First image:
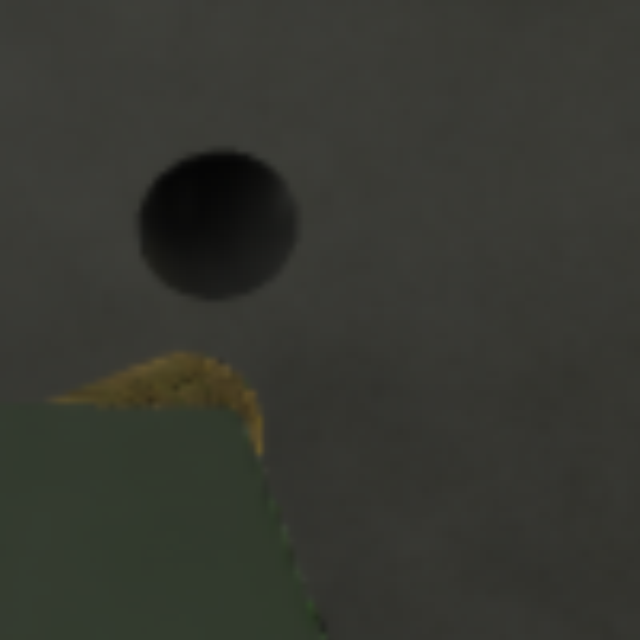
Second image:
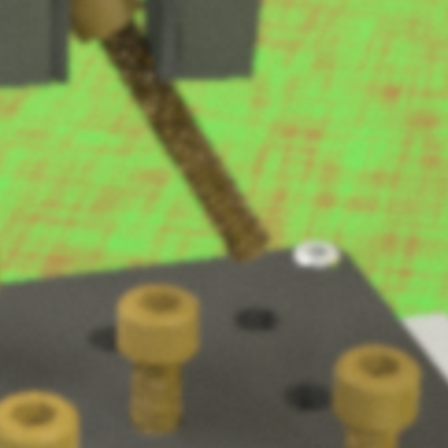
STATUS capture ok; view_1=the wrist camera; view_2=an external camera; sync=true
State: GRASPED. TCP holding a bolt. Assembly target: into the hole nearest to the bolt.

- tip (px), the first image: [195, 427]
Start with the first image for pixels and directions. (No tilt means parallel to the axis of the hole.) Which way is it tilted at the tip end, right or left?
right
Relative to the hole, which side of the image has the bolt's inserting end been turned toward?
Right
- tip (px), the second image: [252, 251]
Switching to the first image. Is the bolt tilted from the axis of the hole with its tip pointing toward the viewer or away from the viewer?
away
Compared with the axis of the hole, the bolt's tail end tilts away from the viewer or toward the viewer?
toward
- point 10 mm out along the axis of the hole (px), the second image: [260, 252]
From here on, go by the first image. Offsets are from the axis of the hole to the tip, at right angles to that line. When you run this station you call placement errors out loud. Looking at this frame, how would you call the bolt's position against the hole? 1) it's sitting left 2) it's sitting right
1
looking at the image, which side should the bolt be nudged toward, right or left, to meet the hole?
right
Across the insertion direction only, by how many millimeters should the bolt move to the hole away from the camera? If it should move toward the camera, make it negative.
-2.7 mm
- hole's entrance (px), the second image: [256, 319]
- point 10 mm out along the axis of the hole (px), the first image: [241, 329]
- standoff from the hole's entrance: 12.0 mm
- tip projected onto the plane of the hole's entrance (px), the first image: [169, 298]
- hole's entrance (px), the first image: [217, 226]
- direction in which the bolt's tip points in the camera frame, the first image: [0.51, -0.19, 0.84]
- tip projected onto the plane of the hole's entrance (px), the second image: [248, 332]
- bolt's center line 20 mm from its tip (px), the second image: [171, 121]
